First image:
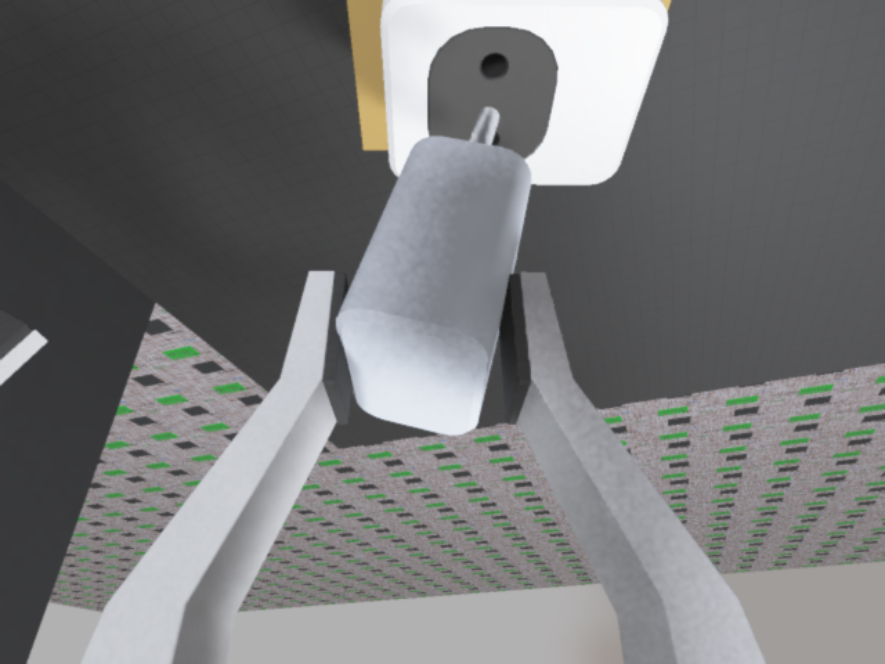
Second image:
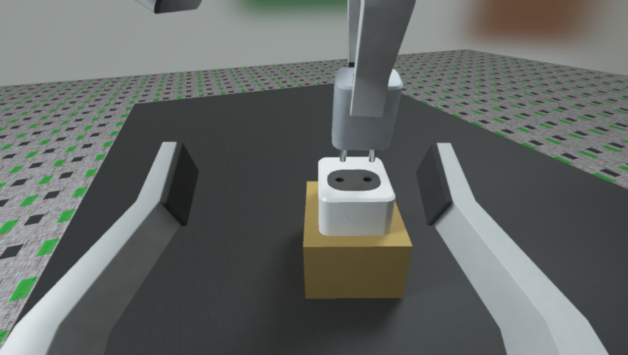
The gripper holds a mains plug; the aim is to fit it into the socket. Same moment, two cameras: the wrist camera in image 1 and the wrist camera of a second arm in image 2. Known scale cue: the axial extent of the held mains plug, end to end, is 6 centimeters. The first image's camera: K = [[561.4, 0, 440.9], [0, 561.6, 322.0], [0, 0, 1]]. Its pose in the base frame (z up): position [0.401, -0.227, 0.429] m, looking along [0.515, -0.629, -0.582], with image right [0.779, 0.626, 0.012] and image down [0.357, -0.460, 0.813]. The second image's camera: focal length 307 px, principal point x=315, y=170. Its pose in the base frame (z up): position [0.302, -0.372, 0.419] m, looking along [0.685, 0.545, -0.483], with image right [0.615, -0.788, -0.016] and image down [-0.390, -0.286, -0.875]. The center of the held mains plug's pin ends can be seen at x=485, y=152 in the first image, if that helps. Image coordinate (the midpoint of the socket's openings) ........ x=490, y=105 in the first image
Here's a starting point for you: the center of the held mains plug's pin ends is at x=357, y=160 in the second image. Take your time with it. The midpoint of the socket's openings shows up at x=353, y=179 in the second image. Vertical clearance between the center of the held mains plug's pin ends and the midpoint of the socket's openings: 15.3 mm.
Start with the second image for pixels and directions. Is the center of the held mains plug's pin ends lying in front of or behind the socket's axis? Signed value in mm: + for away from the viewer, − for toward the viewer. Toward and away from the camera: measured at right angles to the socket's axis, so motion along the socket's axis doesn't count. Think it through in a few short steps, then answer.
The second image: tip at x=357, y=160, socket at x=353, y=179
The first image: tip at x=485, y=152, socket at x=490, y=105
Let g be the gap along the axis, d the offset away from the second image's camera, and s the offset to the right in the second image
s ≈ 1.7 mm
In the second image it looks 12.4 mm out along the axis: 0.86 g + 0.51 d = 12.4
In the first image it looks -2.1 mm across the axis (right is positive): 0.95 d - 0.31 s = -2.1
Solving: g = 15.4 mm, d = -1.7 mm
Answer: -1.7

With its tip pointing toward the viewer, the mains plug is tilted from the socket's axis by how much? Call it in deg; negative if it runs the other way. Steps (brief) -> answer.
Tip at x=357, y=160
30 mm back along its center line: x=362, y=123
If it were straight, that would be at x=359, y=117
The difference has a component of 4.3 px toward the viewer
At about 0.56 px/mm, that's 4.3 / 0.56 = 7.7 mm
Its tail end leans asin(7.7 / 30) = 15° that way, so its tip points away from the viewer
Answer: -15

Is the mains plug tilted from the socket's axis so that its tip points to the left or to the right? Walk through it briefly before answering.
Tip at x=357, y=160
30 mm back along its center line: x=362, y=123
If it were straight, that would be at x=359, y=117
The difference has a component of 2.8 px to the right
At about 1.68 px/mm, that's 2.8 / 1.68 = 1.7 mm
Its tail end leans asin(1.7 / 30) = 3° that way, so its tip points to the left
Answer: Left

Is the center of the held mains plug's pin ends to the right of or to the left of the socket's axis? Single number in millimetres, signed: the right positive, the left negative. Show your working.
Tip at x=357, y=160, socket at x=353, y=179
Gap along the axis ≈ 15.3 mm
Pushed straight in, it lands at x=355, y=180
Its miss has a component of 2.5 px to the right
Scale that way ≈ 1.47 px/mm
Offset = 2.5 / 1.47 = 1.7 mm
Answer: 1.7
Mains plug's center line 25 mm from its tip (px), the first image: x=459, y=233
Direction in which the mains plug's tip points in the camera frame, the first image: [0.25, -0.80, 0.55]
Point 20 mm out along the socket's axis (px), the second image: x=354, y=153
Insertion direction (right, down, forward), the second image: [0.02, 0.88, 0.48]
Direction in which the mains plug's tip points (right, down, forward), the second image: [0.00, 0.72, 0.69]
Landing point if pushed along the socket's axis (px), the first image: x=481, y=111
